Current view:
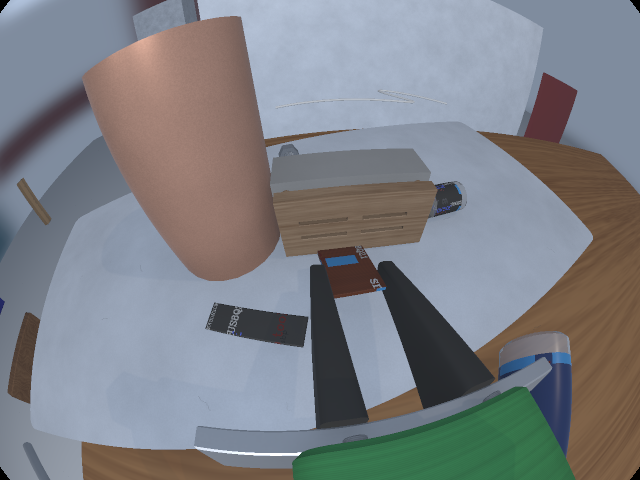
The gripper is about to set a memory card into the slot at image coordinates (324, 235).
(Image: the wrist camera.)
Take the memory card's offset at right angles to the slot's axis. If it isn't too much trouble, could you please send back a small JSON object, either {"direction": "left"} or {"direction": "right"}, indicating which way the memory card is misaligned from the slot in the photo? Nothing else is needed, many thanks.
{"direction": "right"}
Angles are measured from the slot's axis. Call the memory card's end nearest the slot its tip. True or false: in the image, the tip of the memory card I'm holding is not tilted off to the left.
False
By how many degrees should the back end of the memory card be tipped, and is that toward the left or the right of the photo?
9°, toward the left.
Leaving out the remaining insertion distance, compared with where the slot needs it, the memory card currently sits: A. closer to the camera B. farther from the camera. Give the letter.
B
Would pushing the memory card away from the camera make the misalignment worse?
Yes
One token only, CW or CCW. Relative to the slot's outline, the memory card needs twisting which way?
CCW
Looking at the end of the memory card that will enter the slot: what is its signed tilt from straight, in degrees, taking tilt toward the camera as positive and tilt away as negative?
-14°
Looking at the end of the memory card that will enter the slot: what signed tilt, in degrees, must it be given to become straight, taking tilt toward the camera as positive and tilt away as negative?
14°
